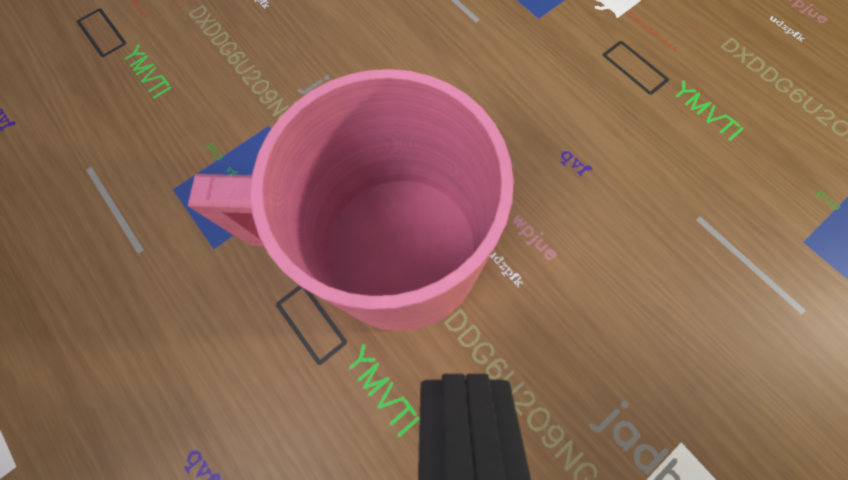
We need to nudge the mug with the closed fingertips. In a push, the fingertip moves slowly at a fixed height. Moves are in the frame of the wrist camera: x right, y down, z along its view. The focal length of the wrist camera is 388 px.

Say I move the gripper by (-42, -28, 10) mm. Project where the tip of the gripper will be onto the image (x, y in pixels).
(333, 294)

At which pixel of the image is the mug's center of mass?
(381, 227)

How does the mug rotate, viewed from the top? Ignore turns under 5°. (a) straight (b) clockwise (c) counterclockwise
b

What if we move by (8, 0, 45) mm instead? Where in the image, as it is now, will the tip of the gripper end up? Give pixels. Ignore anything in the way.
(472, 350)
